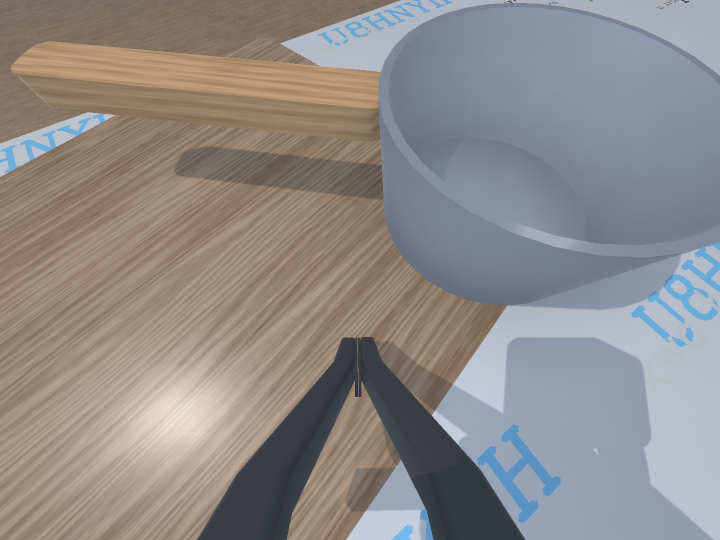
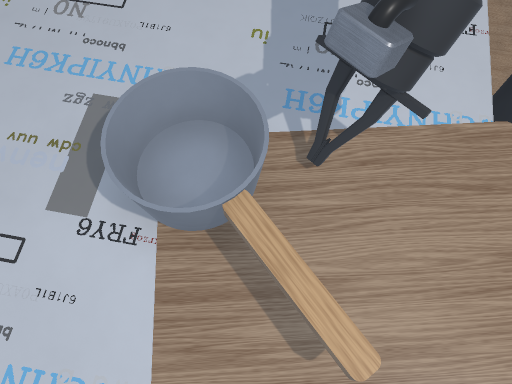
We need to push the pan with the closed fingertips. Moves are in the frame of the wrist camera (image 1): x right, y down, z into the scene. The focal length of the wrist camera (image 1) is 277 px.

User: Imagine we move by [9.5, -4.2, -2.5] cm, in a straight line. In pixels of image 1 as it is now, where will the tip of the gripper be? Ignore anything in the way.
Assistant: [664, 234]

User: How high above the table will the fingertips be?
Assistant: 5.3 cm

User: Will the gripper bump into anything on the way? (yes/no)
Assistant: yes

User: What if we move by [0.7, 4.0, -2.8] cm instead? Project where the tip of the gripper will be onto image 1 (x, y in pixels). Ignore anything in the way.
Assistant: [381, 511]

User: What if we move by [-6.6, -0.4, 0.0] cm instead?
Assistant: [191, 337]
